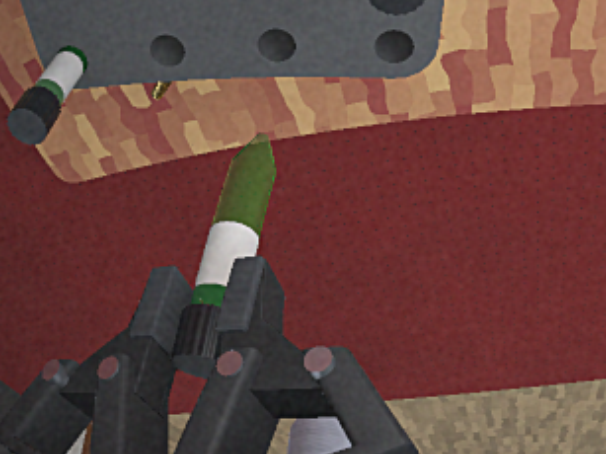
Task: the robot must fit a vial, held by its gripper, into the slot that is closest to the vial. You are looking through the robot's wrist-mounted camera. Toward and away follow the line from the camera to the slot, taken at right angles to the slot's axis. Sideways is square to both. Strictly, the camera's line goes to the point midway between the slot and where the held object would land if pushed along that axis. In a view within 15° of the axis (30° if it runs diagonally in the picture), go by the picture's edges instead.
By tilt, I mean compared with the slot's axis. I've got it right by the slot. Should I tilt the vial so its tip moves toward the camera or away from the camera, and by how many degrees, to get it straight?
Tip away from the camera, 8°

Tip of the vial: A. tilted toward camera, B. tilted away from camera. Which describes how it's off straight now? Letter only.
A

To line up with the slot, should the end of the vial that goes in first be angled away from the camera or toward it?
away

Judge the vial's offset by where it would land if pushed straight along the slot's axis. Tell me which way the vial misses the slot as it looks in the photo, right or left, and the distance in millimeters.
Right, 4.1 millimeters

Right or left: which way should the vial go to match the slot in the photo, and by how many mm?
Left, 4.1 mm
